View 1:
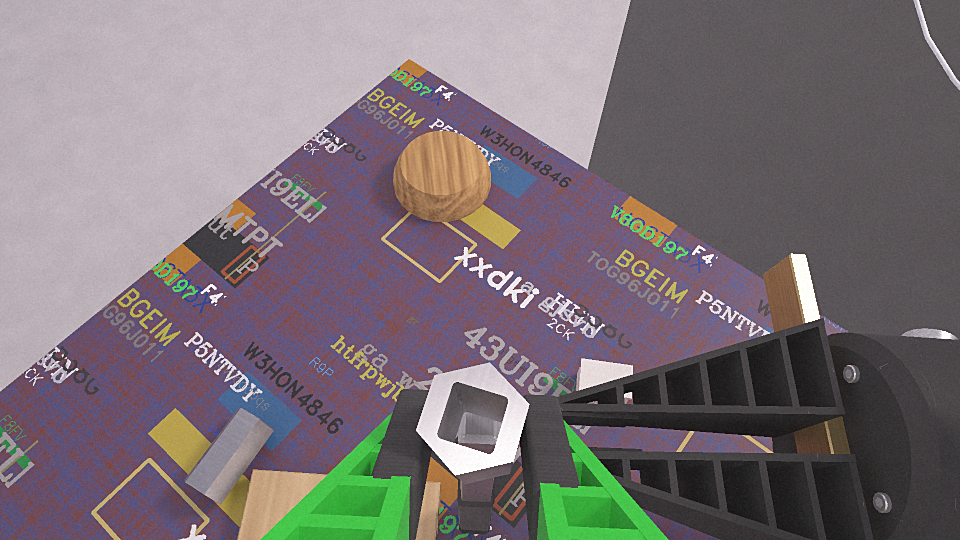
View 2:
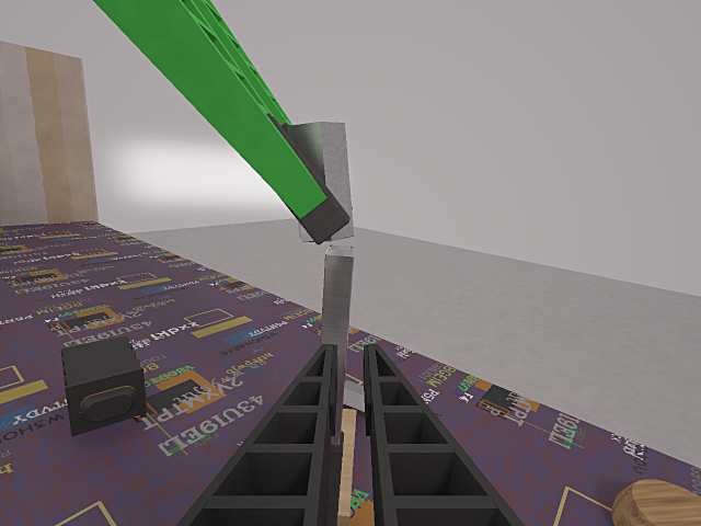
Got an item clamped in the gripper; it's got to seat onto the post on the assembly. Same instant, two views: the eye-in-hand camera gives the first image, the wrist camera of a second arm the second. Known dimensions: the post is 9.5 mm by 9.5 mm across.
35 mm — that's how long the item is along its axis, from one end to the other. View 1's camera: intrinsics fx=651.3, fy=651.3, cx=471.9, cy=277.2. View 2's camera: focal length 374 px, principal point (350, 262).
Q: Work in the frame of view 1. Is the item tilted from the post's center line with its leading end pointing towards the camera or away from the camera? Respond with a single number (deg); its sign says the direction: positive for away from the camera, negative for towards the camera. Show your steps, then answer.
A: Leading end at (478, 439)
30 mm back along its center line: (474, 421)
If it were straight, that would be at (481, 395)
The difference has a component of 25.7 px towards the camera
At about 5.51 px/mm, that's 25.7 / 5.51 = 4.7 mm
Its tail end leans asin(4.7 / 30) = 9° that way, so its leading end points away from the camera
Answer: 9
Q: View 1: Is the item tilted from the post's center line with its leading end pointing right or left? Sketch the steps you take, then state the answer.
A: Leading end at (478, 439)
30 mm back along its center line: (474, 421)
If it were straight, that would be at (481, 395)
The difference has a component of 5.7 px left
At about 5.66 px/mm, that's 5.7 / 5.66 = 1.0 mm
Its tail end leans asin(1.0 / 30) = 2° that way, so its leading end points right
Answer: Right
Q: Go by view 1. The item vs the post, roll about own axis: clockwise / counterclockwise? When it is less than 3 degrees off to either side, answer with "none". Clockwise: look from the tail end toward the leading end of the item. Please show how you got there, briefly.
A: Across its leading end, its midline runs from (442, 427) to (516, 451)
Matched to the post, that would run from (440, 438) to (517, 441)
So it's rolled about 15° clockwise
Answer: Clockwise
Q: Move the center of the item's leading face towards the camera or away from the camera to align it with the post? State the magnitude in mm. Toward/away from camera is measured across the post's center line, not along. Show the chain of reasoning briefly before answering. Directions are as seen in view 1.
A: View 1: leading end at (478, 439), post at (479, 420)
View 2: leading end at (326, 237), post at (340, 247)
Let g be the gap along the axis, d the offset away from view 1's camera, and s the offset to the right in view 1
s ≈ 0.0 mm
In view 1 it looks -4.0 mm out along the axis: 0.28 g + 0.96 d = -4.0
In view 2 it looks 3.2 mm out along the axis: 0.98 g - 0.01 d - 0.22 s = 3.2
Solving: g = 3.2 mm, d = -5.1 mm
Answer: Away, 5.1 mm
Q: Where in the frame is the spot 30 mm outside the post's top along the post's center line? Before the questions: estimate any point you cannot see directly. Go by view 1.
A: (482, 374)
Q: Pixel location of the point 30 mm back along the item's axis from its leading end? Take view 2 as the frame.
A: (317, 143)
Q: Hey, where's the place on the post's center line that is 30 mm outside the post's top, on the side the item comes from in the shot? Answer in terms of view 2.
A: (346, 155)
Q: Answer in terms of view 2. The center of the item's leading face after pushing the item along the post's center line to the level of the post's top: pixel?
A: (325, 246)
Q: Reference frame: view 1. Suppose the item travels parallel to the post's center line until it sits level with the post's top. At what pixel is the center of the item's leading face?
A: (478, 443)
